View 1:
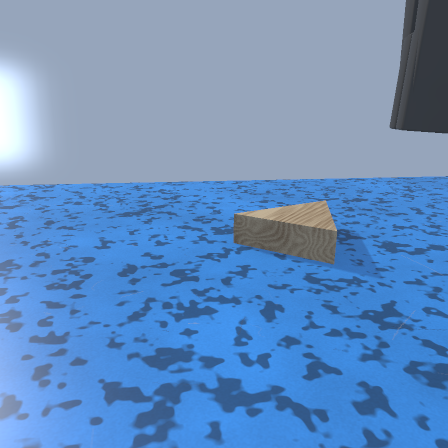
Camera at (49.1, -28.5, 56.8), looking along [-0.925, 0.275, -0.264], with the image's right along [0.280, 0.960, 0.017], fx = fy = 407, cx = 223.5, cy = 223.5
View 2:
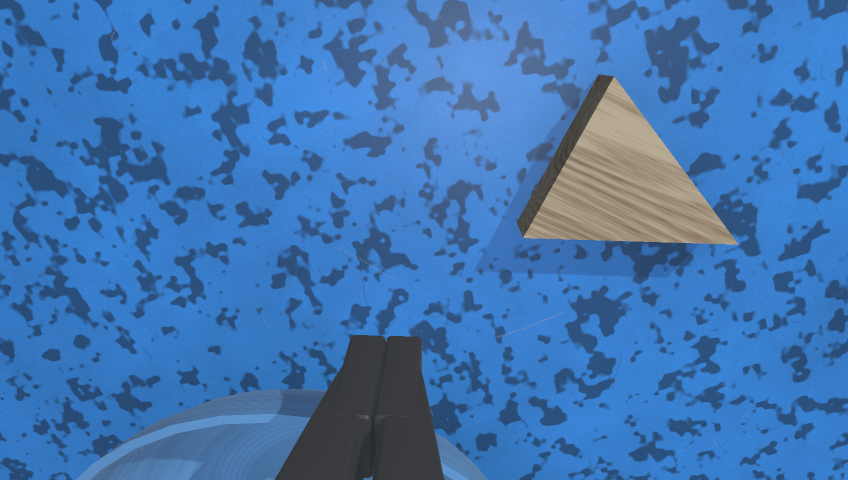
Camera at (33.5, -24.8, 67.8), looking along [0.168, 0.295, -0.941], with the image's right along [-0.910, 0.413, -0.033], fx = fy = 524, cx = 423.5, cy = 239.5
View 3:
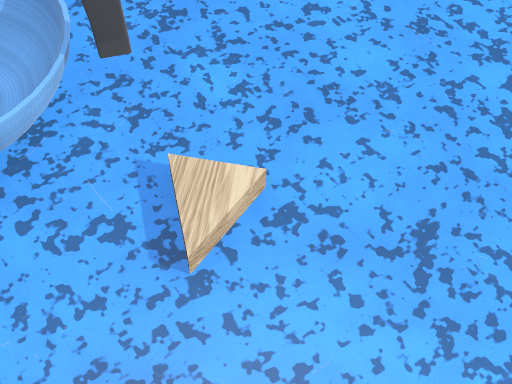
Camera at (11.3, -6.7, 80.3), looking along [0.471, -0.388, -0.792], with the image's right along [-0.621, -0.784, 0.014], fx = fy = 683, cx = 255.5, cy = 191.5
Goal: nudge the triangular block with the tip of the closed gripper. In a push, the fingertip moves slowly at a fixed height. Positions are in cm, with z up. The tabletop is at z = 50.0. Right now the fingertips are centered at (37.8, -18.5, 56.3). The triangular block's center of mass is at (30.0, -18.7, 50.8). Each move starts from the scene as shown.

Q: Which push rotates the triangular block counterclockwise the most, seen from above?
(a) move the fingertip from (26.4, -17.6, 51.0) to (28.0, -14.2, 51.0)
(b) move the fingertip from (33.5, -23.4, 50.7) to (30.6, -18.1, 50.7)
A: (b)
